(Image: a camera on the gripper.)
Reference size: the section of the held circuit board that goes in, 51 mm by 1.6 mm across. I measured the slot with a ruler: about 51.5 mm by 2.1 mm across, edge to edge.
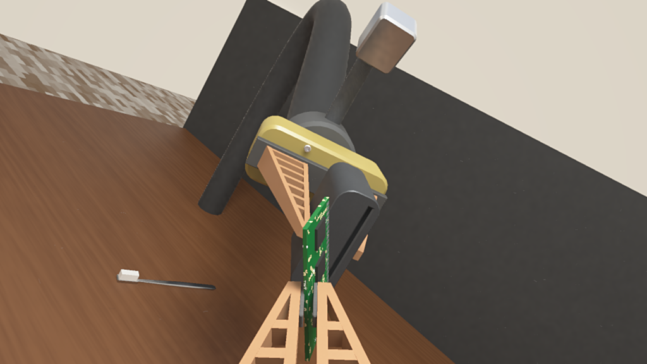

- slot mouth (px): (344,251)
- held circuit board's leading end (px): (326,255)
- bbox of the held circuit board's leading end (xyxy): [324, 197, 329, 308]
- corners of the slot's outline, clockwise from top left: (368,207), (372,209), (321,292), (317,290)
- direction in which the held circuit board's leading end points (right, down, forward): [0.24, -0.29, 0.93]
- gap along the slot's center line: 25 mm
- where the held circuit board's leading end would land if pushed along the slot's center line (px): (322,226)
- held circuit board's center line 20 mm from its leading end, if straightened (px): (331,286)

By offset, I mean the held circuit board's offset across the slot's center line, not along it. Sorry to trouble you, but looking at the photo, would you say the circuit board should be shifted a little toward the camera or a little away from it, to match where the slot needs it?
away

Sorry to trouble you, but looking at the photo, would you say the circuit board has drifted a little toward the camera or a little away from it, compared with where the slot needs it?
toward

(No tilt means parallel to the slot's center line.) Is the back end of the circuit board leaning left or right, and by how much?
Left, 17°

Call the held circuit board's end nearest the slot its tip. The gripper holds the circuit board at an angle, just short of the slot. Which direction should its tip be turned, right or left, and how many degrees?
Left, 17 degrees

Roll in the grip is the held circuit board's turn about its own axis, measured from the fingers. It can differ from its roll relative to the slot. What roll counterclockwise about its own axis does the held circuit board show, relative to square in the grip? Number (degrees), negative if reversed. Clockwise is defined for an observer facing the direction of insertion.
3

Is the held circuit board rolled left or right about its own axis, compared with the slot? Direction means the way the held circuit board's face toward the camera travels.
left

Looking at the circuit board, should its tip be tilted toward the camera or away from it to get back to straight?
toward

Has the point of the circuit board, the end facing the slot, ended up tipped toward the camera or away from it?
Away from it

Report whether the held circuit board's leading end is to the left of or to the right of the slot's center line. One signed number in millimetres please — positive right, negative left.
-8
